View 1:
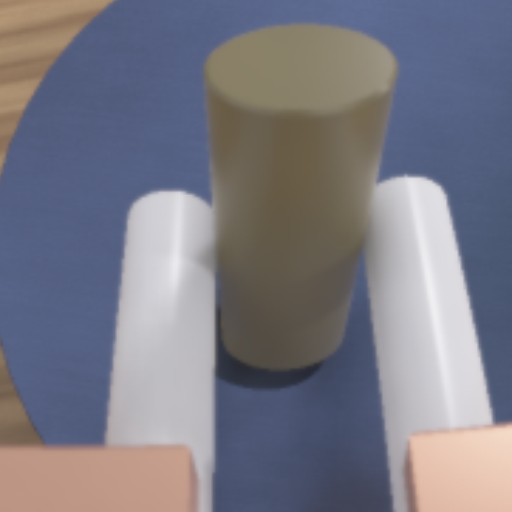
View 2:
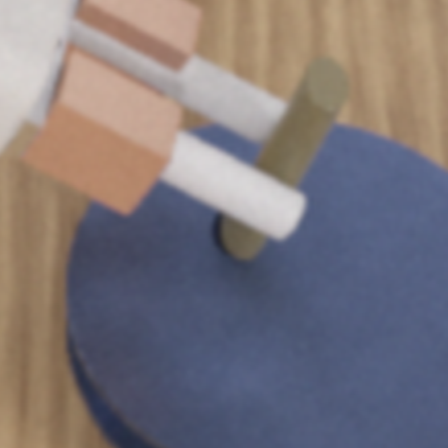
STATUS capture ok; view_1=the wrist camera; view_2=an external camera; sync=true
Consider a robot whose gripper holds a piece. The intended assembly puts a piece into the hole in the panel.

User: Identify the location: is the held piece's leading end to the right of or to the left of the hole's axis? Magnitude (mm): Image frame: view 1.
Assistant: 4.3 mm right

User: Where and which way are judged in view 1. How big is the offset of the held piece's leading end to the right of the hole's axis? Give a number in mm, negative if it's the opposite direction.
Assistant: 4.3

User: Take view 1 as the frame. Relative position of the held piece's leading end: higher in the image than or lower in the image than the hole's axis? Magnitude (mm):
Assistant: 1.3 mm higher

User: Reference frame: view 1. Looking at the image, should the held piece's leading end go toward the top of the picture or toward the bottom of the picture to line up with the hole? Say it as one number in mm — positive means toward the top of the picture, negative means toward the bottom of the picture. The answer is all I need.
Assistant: -1.3

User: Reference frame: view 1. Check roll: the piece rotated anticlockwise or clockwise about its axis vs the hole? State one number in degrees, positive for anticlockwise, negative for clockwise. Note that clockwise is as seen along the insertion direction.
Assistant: 9.7

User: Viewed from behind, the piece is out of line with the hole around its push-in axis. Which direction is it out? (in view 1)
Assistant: Counterclockwise

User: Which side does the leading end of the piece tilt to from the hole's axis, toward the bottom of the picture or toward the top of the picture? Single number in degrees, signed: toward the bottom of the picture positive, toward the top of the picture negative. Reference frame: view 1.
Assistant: 16.1

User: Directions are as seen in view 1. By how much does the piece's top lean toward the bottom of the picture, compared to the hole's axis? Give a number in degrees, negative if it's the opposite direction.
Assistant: -16.1
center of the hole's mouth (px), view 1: (259, 343)
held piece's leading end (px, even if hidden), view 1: (283, 335)
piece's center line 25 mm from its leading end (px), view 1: (287, 270)
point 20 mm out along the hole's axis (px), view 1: (267, 326)
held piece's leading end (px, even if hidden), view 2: (242, 232)
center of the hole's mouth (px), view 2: (240, 226)
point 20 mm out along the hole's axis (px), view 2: (243, 185)
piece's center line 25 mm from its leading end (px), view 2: (269, 184)
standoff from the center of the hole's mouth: 2.1 mm
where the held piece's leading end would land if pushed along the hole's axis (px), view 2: (242, 236)
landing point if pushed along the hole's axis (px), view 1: (282, 336)

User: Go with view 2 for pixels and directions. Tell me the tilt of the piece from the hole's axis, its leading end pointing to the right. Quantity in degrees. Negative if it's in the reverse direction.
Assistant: -16.3

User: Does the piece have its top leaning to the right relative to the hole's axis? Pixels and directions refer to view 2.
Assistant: yes

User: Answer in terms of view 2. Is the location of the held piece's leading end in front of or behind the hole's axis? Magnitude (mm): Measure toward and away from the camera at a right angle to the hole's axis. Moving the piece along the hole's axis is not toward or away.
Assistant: 4.4 mm in front
